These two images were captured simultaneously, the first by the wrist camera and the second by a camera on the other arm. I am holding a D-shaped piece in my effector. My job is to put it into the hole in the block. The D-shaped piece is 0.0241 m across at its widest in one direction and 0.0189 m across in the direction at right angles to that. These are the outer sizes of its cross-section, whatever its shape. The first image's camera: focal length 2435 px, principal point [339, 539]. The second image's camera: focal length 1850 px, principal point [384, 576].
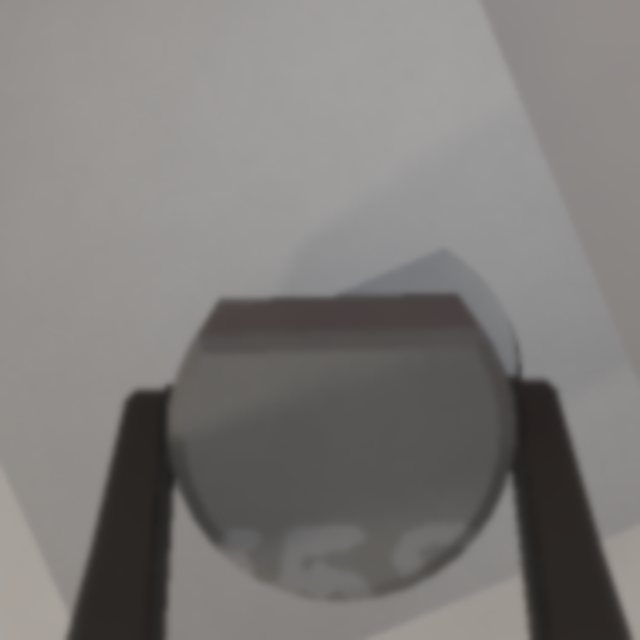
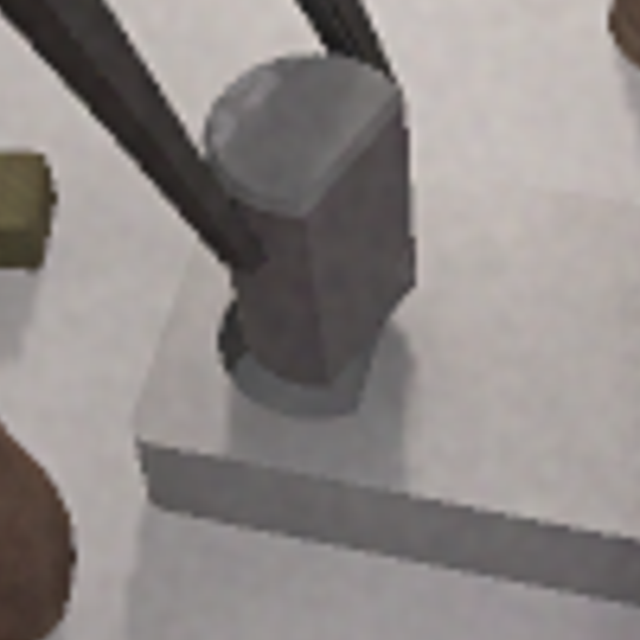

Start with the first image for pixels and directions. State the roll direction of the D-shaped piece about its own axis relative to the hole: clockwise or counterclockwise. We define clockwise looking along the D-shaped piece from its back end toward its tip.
Clockwise
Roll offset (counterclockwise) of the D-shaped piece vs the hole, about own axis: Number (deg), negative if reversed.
-22.0
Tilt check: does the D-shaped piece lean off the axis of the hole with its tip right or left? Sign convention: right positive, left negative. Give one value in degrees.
-2.3
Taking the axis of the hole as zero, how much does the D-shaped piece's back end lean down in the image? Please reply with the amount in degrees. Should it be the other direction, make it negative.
1.1
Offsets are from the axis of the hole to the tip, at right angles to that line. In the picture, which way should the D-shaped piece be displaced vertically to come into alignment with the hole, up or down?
Down
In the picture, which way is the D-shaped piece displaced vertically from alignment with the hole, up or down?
Up
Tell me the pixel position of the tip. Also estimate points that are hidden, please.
[340, 376]
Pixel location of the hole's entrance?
[367, 383]
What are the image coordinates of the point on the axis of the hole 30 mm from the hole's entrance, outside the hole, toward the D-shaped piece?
[356, 419]
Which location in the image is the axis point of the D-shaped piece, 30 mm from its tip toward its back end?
[341, 421]
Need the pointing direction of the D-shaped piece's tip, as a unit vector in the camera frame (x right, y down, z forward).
[0.00, -0.17, 0.99]
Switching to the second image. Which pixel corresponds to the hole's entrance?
[317, 336]
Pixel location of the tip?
[331, 316]
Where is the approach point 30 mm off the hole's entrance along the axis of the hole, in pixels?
[306, 185]
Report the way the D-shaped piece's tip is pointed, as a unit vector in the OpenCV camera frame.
[0.05, 0.46, 0.88]
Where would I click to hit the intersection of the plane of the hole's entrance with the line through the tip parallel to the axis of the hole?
[332, 328]
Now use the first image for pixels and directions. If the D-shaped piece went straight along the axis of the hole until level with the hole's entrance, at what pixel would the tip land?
[341, 374]
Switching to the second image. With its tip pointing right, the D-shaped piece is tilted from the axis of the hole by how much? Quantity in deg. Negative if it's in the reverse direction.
2.4
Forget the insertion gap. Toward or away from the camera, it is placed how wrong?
Too far away from the camera
